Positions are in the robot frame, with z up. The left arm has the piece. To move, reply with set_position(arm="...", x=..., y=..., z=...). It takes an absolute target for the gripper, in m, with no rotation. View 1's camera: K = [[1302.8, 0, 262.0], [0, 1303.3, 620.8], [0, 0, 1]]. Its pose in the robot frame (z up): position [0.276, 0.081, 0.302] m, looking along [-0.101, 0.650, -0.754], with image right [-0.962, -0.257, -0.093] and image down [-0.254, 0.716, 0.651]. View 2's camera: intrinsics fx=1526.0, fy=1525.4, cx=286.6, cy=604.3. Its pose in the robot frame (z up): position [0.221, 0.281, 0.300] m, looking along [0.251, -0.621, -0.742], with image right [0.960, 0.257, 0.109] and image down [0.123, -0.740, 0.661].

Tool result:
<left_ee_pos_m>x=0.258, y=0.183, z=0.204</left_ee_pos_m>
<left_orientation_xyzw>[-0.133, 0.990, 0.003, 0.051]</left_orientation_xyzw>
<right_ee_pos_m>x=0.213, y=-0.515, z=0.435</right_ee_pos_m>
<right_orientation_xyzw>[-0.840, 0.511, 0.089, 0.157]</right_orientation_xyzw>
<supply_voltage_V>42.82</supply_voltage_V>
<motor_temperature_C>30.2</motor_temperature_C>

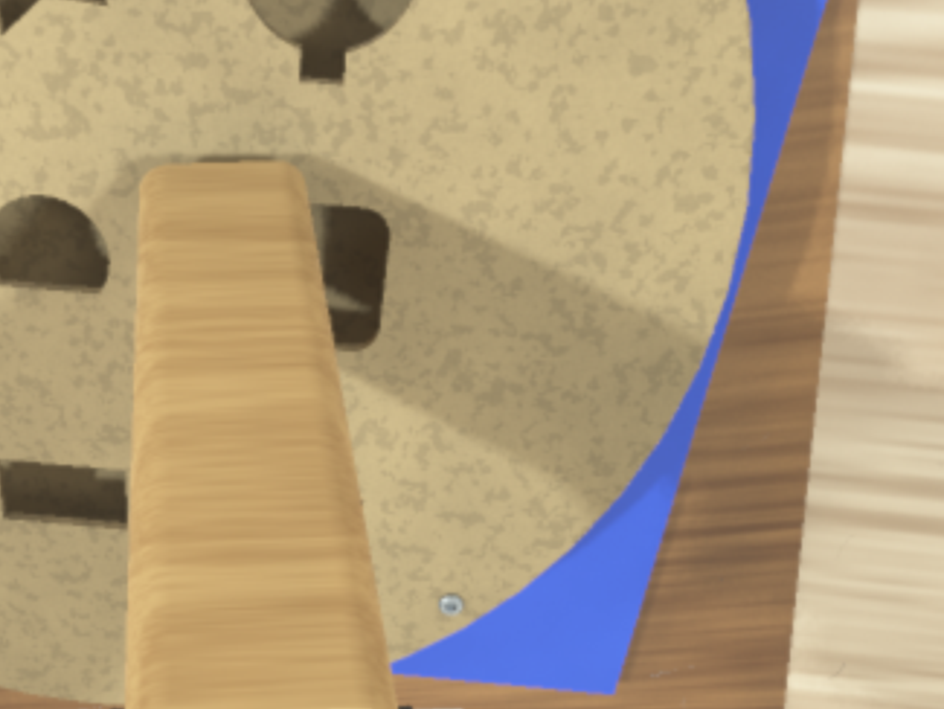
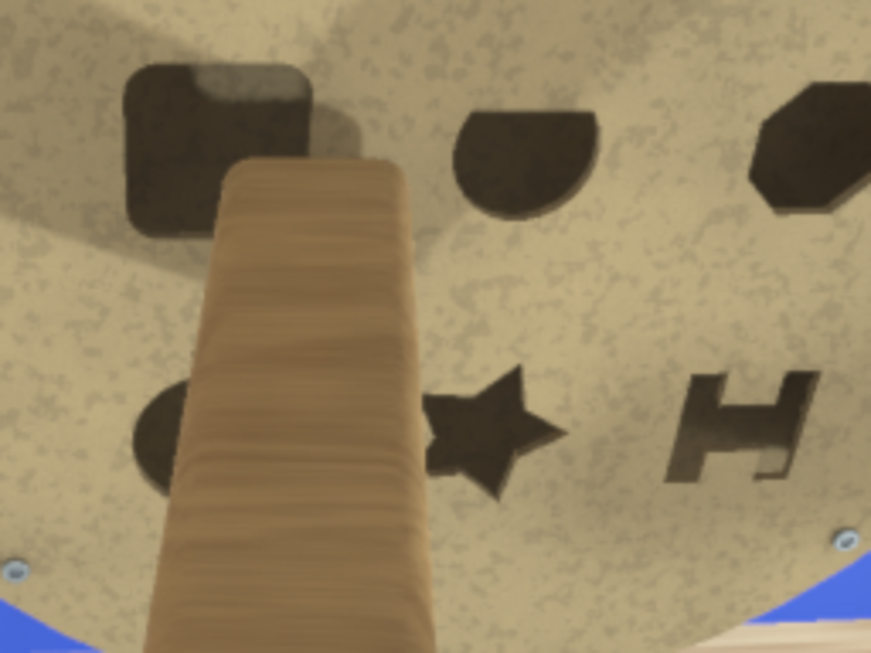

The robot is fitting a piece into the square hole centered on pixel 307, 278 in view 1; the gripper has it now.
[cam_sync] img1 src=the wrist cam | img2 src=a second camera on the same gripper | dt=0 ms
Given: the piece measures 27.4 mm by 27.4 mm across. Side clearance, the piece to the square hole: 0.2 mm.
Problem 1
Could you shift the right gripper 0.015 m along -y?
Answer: set_position(arm="right", x=0.213, y=-0.530, z=0.435)
